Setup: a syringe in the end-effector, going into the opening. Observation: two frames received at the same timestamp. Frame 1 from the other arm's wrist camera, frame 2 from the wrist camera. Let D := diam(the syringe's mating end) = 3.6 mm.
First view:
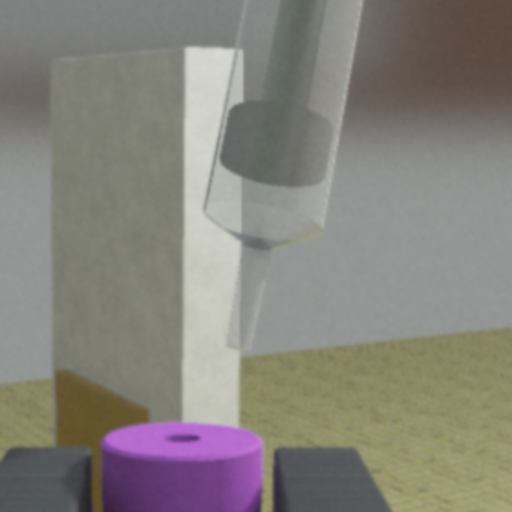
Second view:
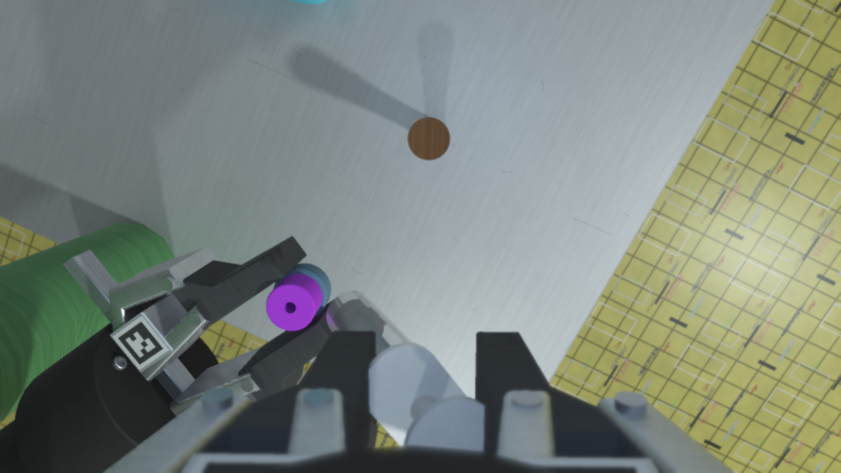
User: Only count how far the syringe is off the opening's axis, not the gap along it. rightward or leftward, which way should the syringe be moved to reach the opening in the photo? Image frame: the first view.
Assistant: leftward
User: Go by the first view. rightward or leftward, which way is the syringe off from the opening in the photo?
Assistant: rightward
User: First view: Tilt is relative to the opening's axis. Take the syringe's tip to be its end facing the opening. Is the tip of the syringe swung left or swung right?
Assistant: It's swung left.
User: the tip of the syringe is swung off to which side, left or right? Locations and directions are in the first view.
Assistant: left
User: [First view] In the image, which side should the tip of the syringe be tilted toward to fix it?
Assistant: Right
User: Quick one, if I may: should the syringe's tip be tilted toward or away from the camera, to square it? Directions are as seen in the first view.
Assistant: Away
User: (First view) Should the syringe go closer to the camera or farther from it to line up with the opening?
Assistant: Closer
